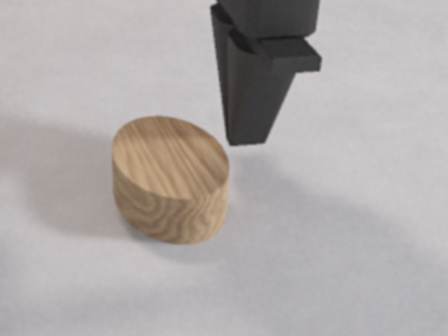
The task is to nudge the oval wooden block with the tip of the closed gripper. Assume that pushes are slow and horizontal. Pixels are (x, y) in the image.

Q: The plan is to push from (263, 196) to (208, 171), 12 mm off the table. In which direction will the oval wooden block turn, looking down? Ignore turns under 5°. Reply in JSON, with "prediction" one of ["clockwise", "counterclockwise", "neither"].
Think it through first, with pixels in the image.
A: In the image, it goes mostly left.
The center of mass is at (168, 175).
The push's line passes above the center of mass.
Pushing left, above the center of mass, turns it counterclockwise.
Answer: {"prediction": "counterclockwise"}
